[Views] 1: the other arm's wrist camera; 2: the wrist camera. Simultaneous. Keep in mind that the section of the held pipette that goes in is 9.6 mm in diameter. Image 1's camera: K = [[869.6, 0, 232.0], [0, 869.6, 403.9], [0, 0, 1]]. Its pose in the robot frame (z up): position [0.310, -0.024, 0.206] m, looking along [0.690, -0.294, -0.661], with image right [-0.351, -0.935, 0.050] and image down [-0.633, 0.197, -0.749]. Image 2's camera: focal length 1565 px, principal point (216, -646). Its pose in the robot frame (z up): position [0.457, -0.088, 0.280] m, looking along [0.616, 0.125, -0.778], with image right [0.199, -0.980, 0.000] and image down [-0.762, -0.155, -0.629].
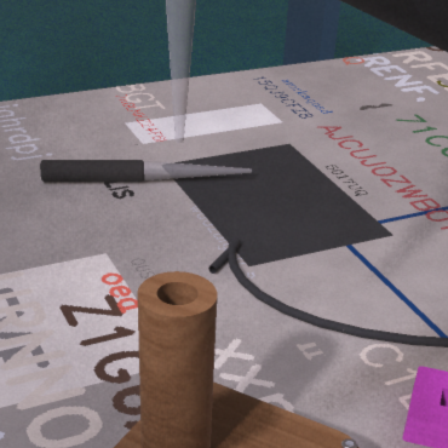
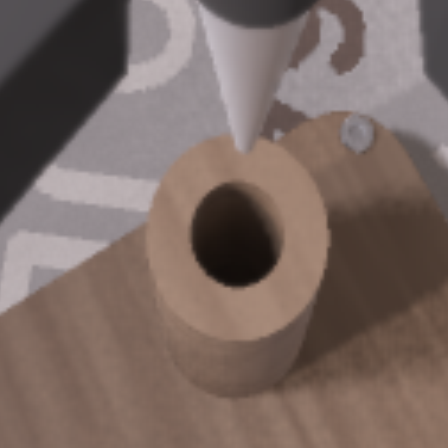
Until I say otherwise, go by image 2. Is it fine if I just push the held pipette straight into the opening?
Yes. It's lined up and straight, so guide it straight in.
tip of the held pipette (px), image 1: (179, 141)
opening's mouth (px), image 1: (177, 293)
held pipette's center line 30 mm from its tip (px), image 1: (180, 5)
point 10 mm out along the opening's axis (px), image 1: (177, 260)
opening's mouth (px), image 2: (237, 233)
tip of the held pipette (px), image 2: (245, 142)
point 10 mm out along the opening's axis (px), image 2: (238, 215)
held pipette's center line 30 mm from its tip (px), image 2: (250, 51)
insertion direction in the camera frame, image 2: [0.00, 0.63, 0.78]
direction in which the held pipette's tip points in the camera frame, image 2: [0.00, 0.63, 0.78]
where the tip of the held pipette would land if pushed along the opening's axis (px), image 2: (240, 230)
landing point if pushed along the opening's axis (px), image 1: (177, 292)
